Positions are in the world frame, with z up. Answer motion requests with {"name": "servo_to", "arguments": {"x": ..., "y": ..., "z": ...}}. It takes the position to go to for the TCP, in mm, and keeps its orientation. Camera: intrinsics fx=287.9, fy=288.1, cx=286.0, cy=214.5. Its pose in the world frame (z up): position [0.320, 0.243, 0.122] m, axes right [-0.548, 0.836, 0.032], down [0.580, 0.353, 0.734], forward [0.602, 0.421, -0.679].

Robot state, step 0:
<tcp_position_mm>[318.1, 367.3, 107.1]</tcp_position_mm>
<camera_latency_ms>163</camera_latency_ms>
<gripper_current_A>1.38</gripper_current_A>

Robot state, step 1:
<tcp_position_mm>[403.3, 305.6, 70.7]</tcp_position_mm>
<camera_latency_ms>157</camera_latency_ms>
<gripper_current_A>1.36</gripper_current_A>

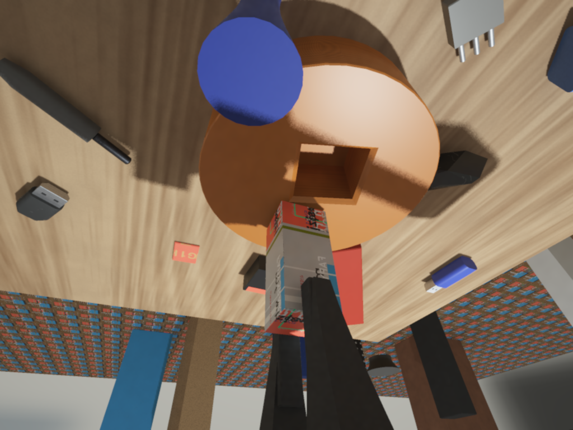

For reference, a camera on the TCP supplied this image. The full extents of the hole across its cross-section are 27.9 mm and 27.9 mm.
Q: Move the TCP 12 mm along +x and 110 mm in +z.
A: {"name": "servo_to", "arguments": {"x": 415.3, "y": 305.6, "z": 180.7}}

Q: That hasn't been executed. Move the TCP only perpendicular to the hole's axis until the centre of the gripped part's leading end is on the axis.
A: {"name": "servo_to", "arguments": {"x": 373.6, "y": 303.2, "z": 70.7}}

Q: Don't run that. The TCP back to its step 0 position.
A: {"name": "servo_to", "arguments": {"x": 318.1, "y": 367.3, "z": 107.1}}
